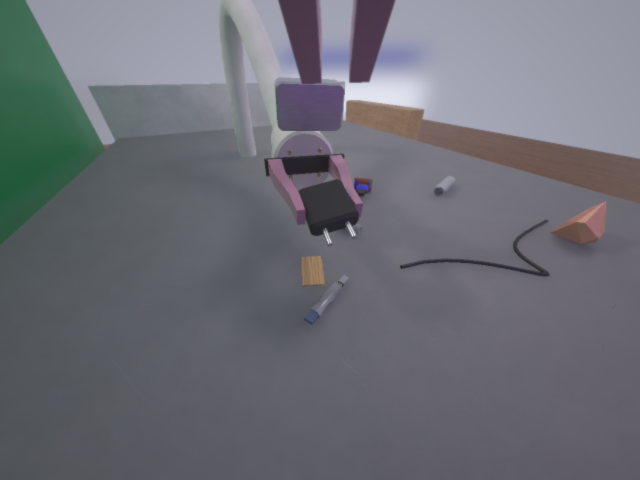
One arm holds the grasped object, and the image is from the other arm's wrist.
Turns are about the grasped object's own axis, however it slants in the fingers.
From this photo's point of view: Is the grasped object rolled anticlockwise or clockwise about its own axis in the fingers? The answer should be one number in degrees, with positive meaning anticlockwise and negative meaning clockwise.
10
